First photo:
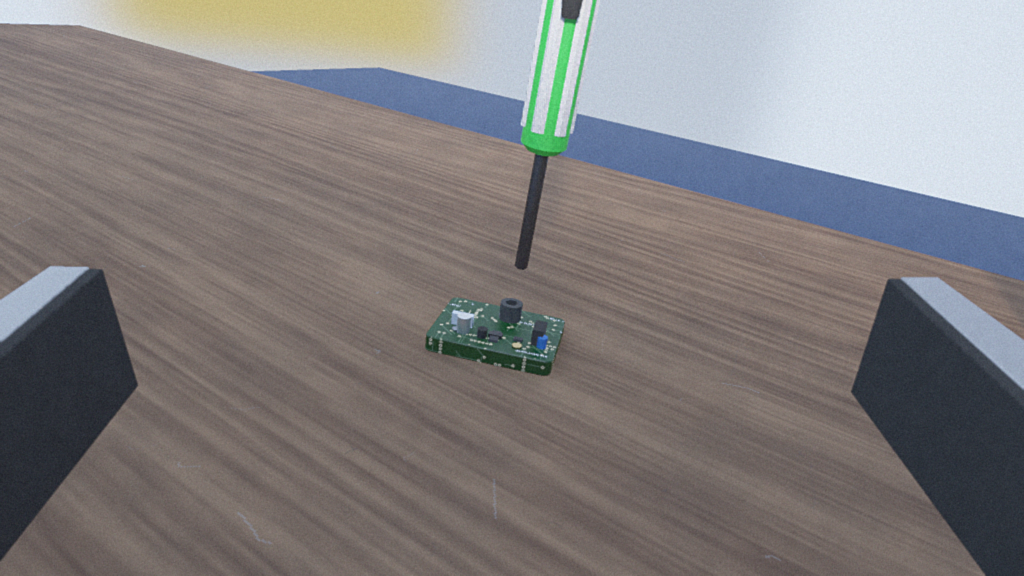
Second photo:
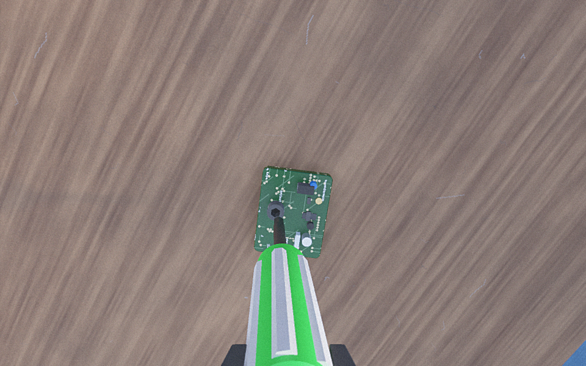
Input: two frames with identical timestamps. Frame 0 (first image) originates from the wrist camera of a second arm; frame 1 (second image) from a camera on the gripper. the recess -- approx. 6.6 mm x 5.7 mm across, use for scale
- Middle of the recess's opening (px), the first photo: (511, 302)
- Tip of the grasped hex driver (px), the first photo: (520, 267)
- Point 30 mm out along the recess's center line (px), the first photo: (519, 246)
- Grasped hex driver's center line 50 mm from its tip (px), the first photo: (539, 167)
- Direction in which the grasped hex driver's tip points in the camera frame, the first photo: [-0.16, 0.88, 0.46]
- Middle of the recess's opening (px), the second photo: (275, 212)
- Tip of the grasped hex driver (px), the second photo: (278, 221)
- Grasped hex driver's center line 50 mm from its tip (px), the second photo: (281, 256)
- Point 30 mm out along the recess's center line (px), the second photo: (273, 230)
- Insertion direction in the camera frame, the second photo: [0.00, -0.25, 0.97]
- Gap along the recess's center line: 2.05 cm
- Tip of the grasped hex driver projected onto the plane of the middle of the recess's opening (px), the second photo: (279, 209)
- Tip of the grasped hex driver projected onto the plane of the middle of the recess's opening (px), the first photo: (515, 305)

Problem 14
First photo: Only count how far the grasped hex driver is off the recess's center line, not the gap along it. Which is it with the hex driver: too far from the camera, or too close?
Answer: Too close to the camera, 2.7 mm.

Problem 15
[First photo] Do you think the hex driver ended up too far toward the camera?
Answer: Yes

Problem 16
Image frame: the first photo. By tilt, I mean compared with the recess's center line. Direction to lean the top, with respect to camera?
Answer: Away from the camera.

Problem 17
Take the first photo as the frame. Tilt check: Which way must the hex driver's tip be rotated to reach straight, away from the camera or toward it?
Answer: The tip must be rotated 3° toward the camera.

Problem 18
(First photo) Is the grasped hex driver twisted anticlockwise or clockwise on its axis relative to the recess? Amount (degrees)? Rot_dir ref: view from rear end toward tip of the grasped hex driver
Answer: Anticlockwise, 8°

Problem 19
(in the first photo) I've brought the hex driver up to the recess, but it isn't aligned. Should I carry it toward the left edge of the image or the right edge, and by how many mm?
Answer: The left edge, 2.0 mm

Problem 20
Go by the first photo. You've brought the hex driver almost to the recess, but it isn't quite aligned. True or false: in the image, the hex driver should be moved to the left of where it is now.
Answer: True

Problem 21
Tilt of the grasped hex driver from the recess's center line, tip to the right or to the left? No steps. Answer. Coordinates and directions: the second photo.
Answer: Left

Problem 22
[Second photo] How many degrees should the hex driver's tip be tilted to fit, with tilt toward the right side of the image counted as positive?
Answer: 3°

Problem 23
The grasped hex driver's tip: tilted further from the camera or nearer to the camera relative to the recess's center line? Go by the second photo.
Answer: Further

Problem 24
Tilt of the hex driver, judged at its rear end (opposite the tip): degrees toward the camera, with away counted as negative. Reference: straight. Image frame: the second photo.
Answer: 3°
